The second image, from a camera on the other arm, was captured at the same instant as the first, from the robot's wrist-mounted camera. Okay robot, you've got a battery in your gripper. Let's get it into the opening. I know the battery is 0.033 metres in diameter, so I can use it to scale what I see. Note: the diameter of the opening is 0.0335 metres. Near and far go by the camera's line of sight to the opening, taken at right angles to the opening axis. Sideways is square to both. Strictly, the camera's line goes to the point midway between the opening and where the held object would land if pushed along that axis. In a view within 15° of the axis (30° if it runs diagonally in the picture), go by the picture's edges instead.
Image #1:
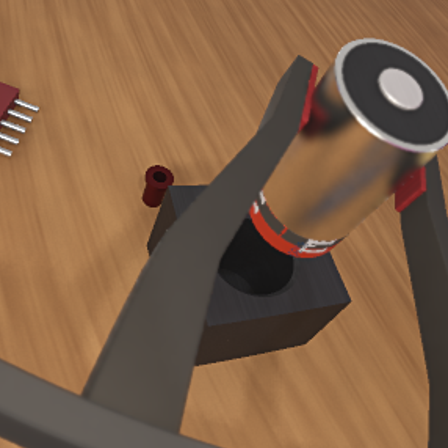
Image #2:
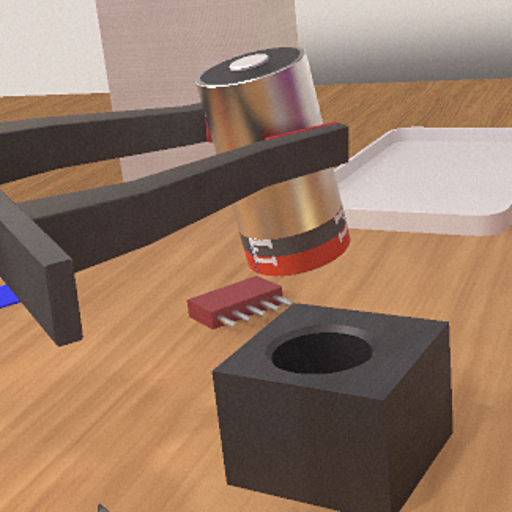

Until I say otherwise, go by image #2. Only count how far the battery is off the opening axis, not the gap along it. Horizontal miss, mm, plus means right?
-4 mm
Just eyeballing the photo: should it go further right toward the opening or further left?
It should go further right.
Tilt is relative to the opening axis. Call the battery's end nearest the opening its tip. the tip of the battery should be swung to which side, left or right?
left
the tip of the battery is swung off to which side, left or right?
right
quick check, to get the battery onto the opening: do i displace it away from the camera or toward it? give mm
away from the camera, 5 mm
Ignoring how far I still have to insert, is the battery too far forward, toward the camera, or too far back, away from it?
It's too far forward.
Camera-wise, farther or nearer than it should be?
Nearer
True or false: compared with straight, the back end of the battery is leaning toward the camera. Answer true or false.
true
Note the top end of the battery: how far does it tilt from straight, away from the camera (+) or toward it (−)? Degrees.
-5.2°
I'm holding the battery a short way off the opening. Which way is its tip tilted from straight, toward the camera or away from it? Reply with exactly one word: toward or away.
away
